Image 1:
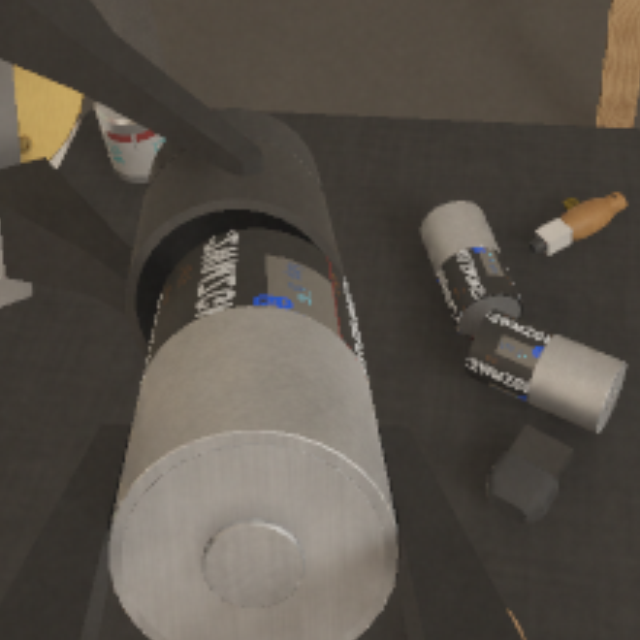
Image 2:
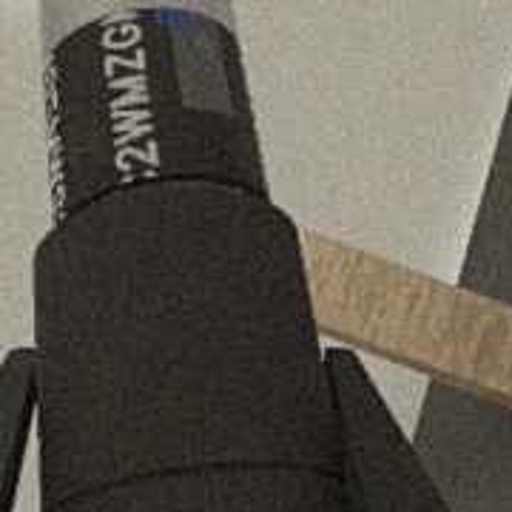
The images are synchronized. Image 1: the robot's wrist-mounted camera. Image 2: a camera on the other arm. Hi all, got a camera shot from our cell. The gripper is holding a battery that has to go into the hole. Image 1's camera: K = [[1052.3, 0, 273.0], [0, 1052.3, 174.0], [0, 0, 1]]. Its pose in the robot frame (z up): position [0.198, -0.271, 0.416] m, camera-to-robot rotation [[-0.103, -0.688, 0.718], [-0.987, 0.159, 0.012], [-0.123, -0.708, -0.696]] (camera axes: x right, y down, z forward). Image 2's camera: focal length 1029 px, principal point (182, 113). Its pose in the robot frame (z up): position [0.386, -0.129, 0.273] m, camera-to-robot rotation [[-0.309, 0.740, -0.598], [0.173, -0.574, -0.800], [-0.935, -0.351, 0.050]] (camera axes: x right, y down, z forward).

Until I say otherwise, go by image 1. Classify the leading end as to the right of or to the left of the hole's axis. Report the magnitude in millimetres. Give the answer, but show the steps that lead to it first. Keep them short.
Leading end at (255, 319), hole at (236, 302)
Gap along the axis ≈ 5.8 mm
Pushed straight in, it lands at (255, 304)
Its miss has a component of 18.8 px to the right
Scale that way ≈ 5.8 px/mm
Offset = 18.8 / 5.8 = 3.2 mm
So: Right, 3.2 mm

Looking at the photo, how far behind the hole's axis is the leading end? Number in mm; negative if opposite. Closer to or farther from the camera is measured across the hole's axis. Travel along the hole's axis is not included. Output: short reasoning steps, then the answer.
Image 1: leading end at (255, 319), hole at (236, 302)
Image 2: leading end at (165, 231), hole at (167, 256)
Let g be the gap along the axis, d the offset away from image 1's camera, and s the offset to the right in image 1
s ≈ 3.2 mm
In image 1 it looks 2.9 mm out along the axis: 0.44 g + 0.9 d - 0.02 s = 2.9
In image 2 it looks 3.7 mm out along the axis: 0.89 g - 0.04 d - 0.45 s = 3.7
Solving: g = 5.8 mm, d = 0.5 mm
So: 0.5

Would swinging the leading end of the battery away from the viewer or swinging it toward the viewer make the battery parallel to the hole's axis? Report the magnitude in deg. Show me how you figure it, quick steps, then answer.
Leading end at (255, 319)
50 mm back along its center line: (254, 500)
If it were straight, that would be at (266, 507)
The difference has a component of 7.2 px toward the viewer
At about 6.86 px/mm, that's 7.2 / 6.86 = 1.0 mm
Its tail end leans asin(1.0 / 50) = 1° that way, so its leading end points away from the viewer
So: Toward, 1 deg
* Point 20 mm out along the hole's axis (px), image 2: (153, 140)
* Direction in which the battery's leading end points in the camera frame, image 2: [0.13, 0.83, -0.54]
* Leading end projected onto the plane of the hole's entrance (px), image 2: (169, 266)
